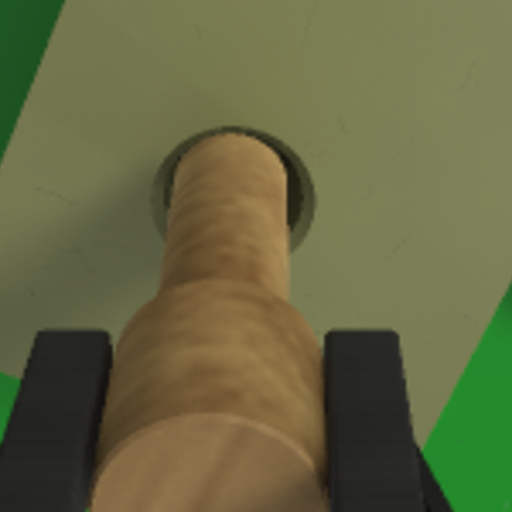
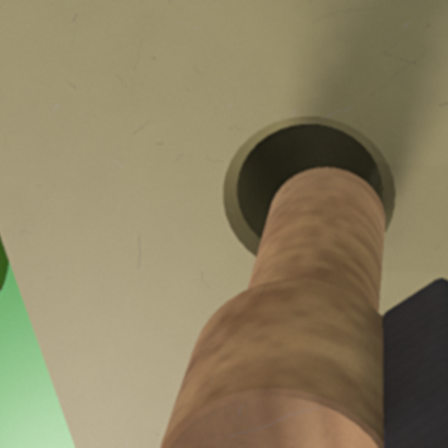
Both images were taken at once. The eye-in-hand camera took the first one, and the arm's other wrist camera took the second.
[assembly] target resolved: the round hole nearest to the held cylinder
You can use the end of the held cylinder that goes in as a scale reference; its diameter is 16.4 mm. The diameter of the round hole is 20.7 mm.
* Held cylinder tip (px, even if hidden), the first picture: (230,179)
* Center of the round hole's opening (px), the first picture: (233,202)
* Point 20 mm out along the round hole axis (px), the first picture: (228,268)
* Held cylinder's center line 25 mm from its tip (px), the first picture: (224,271)
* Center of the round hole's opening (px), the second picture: (309,196)
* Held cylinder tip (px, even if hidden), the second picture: (327,218)
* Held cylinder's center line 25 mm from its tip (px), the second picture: (313,296)
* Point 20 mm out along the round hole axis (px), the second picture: (302,262)
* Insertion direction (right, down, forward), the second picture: [-0.03, -0.31, 0.95]
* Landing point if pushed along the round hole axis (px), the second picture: (327,216)
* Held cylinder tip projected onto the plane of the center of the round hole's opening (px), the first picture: (231,177)
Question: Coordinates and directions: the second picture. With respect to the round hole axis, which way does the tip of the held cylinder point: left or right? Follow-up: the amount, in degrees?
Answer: 2° right
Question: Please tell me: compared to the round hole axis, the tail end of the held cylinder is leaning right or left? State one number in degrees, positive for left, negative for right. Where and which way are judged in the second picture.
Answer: 2
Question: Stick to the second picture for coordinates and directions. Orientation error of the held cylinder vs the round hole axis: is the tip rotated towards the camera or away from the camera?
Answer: Away
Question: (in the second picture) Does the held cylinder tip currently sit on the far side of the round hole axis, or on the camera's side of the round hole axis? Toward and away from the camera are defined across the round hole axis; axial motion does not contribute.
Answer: Far side
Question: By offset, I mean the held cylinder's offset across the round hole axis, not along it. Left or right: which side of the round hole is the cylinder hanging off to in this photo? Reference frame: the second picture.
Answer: right
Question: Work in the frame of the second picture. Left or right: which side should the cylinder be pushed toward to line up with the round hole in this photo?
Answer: left
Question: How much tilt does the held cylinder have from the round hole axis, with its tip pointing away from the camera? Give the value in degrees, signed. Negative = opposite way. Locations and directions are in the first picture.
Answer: -3
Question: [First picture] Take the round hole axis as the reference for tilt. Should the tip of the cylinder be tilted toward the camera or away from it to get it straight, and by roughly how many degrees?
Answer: Away from the camera, 3°
